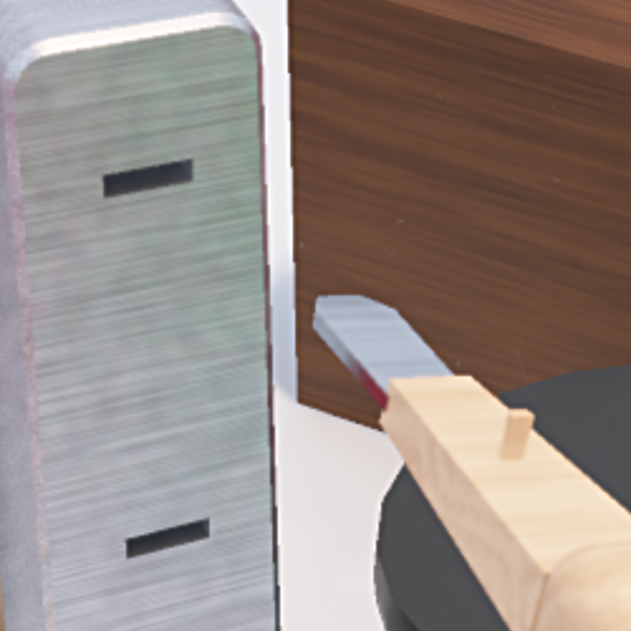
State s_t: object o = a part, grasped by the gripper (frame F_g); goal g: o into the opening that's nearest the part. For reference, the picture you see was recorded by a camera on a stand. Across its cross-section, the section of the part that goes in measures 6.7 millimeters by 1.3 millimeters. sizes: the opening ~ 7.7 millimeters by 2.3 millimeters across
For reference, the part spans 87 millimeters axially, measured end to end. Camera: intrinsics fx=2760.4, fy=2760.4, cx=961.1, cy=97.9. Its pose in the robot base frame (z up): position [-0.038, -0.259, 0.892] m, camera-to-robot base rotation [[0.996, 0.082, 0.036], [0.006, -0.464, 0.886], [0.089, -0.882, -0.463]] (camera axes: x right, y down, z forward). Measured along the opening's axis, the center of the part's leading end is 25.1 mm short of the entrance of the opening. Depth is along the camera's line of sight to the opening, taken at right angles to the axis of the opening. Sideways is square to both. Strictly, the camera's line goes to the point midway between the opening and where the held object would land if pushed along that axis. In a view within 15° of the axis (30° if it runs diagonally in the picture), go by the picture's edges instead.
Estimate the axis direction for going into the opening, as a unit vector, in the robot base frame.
[-0.53, 0.85, 0.00]

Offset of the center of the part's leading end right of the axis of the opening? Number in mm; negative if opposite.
7

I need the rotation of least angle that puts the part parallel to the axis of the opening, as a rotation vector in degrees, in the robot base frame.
[1, 1, -3]

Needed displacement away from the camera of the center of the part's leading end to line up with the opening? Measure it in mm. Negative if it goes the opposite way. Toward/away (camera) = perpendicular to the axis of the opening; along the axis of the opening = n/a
-3

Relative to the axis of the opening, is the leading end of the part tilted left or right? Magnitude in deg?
3.3° left

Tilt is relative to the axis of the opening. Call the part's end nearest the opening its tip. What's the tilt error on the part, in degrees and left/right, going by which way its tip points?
3.3° left

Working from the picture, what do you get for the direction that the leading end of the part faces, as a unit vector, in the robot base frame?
[-0.57, 0.82, -0.02]

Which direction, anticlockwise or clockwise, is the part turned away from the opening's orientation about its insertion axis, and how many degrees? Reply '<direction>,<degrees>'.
clockwise,14.1

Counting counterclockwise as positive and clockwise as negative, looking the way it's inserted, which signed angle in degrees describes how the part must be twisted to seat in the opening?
14.1°

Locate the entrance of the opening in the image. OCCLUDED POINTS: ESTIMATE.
(148, 178)

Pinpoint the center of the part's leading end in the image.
(338, 299)

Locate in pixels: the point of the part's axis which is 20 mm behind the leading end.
(445, 423)

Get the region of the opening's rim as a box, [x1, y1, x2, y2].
[102, 158, 193, 198]

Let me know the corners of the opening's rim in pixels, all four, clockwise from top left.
(102, 175), (192, 158), (193, 181), (103, 198)

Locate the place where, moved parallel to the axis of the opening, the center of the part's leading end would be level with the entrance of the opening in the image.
(235, 157)

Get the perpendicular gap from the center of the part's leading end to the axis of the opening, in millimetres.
8
